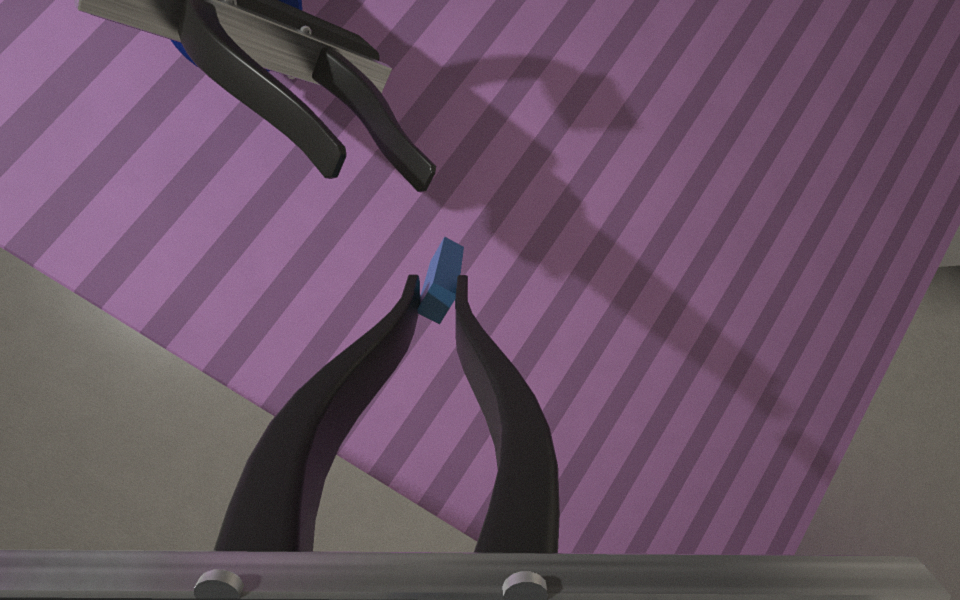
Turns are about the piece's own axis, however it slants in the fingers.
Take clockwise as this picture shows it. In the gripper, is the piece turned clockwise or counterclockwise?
clockwise
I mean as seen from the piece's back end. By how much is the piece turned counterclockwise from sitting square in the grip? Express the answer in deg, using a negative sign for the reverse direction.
-29
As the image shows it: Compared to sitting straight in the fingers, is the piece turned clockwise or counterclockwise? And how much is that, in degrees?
clockwise, 29 degrees
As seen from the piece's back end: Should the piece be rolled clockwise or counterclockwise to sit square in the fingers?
counterclockwise
